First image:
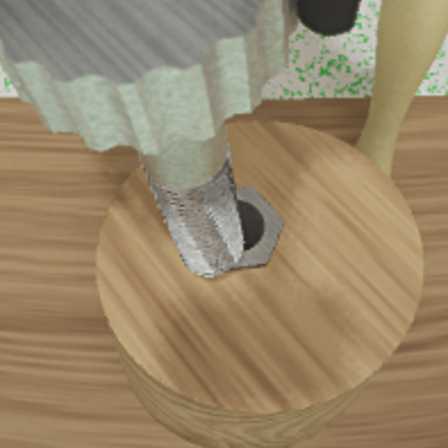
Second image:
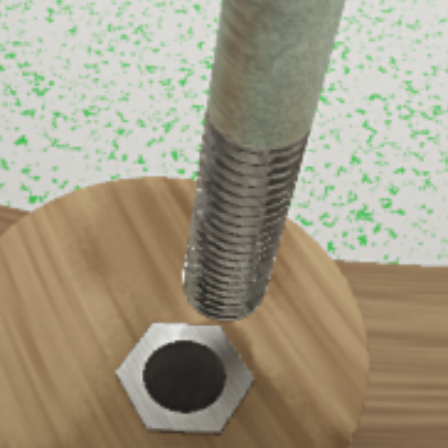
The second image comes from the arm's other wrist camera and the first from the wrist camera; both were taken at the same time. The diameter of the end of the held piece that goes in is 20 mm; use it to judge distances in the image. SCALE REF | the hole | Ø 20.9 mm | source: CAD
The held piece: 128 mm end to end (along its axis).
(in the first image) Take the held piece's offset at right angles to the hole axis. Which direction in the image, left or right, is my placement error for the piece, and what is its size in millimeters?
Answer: Left, 6.9 mm
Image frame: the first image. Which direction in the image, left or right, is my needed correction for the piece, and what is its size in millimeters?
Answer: Right, 6.9 mm
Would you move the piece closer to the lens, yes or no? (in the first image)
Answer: No
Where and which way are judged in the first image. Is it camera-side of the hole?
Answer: Yes.
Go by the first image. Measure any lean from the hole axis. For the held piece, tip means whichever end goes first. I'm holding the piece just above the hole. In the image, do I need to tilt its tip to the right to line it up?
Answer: No
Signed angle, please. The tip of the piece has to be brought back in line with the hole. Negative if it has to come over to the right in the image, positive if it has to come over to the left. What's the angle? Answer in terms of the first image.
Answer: 5°
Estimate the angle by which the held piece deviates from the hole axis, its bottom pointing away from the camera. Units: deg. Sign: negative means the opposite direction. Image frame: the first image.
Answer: 8
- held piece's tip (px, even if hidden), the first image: (211, 246)
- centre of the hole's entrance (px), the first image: (234, 225)
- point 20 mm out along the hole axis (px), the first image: (236, 195)
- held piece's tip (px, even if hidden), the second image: (223, 289)
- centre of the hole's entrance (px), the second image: (184, 376)
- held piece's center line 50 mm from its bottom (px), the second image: (249, 161)
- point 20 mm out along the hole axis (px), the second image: (178, 352)
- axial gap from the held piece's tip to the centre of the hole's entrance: 20.6 mm
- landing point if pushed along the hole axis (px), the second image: (225, 319)
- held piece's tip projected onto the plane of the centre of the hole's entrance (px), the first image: (210, 274)
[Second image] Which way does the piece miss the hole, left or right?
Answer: right
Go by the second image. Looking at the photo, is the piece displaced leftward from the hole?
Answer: No
